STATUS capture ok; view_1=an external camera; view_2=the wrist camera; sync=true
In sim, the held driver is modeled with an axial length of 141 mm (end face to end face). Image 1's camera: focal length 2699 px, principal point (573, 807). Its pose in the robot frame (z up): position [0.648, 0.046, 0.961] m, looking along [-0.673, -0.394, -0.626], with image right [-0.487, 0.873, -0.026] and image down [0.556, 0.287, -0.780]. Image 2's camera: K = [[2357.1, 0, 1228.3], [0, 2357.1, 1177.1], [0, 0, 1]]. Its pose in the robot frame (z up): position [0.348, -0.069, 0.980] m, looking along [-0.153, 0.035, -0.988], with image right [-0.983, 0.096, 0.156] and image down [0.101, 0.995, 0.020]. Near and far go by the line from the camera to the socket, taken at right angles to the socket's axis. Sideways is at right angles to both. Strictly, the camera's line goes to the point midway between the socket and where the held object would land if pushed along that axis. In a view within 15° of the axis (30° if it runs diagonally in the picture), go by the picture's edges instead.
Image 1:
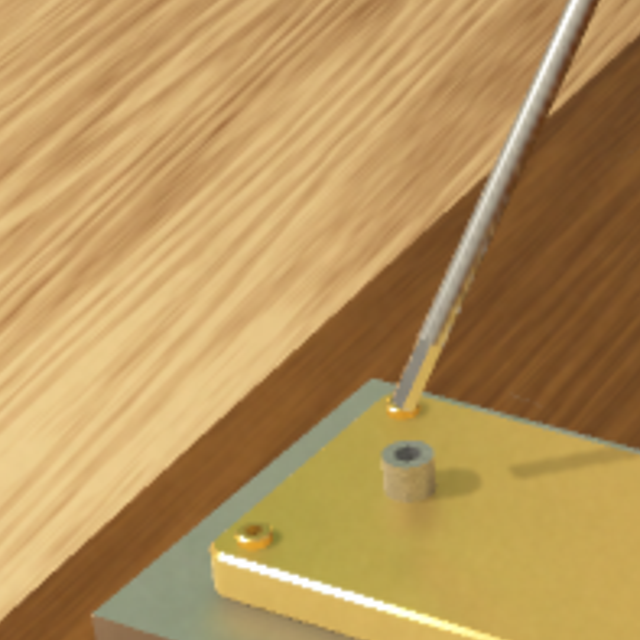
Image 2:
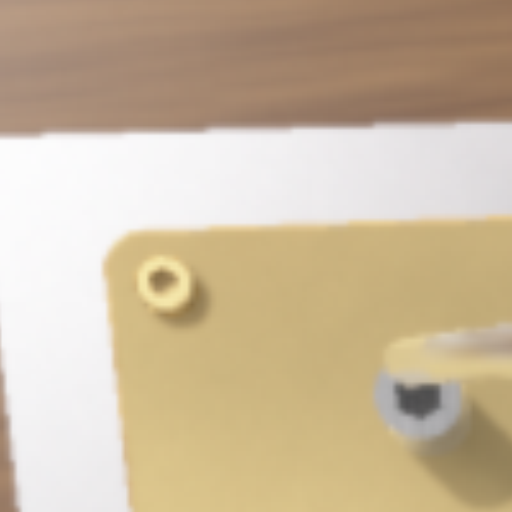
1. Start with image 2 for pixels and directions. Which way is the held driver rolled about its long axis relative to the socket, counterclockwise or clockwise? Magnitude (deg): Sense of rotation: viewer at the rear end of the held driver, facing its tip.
Hard to tell from this view: probably between 6 deg clockwise and 22 deg counterclockwise. A closer look or another angle would help.

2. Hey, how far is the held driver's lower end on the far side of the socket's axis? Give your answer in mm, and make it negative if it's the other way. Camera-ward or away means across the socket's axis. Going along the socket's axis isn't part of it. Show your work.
Image 2: tip at (403, 362), socket at (418, 395)
Image 1: tip at (401, 406), socket at (407, 453)
Let g be the gap along the axis, d the offset away from image 2's camera, and s the offset to the right in image 2
s ≈ 0.4 mm
In image 2 it looks 2.8 mm out along the axis: 0.33 g + 0.95 d = 2.8
In image 1 it looks 6.4 mm out along the axis: 0.86 g + 0.09 d + 0.51 s = 6.4
Solving: g = 7.2 mm, d = 0.5 mm
Answer: 0.5

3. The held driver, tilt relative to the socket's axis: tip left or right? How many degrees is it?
17 deg left

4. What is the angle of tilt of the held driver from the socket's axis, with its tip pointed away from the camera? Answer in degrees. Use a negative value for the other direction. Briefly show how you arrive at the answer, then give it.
Tip at (403, 362)
20 mm back along its center line: (488, 353)
If it were straight, that would be at (353, 277)
The difference has a component of 115.0 px towards the camera
At about 13.58 px/mm, that's 115.0 / 13.58 = 8.5 mm
Its rear end leans asin(8.5 / 20) = 25° that way, so its tip points away from the camera
Answer: 25

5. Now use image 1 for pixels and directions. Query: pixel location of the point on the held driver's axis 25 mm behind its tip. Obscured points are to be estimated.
(476, 240)

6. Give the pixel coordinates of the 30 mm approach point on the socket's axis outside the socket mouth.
(393, 257)

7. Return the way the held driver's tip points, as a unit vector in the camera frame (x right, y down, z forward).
[-0.42, 0.84, 0.34]

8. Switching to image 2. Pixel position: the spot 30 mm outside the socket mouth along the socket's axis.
(344, 272)

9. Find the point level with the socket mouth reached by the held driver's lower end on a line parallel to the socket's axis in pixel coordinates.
(419, 389)

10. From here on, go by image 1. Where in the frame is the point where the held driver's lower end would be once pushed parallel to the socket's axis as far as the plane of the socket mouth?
(404, 452)
